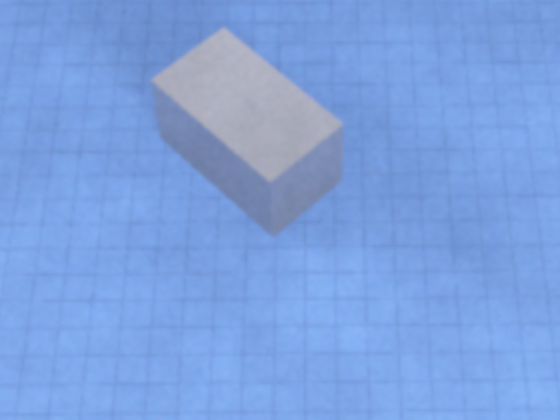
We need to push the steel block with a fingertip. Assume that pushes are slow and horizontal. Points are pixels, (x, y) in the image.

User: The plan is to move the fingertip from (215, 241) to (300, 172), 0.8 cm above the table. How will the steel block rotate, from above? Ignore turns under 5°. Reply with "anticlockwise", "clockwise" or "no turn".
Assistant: anticlockwise
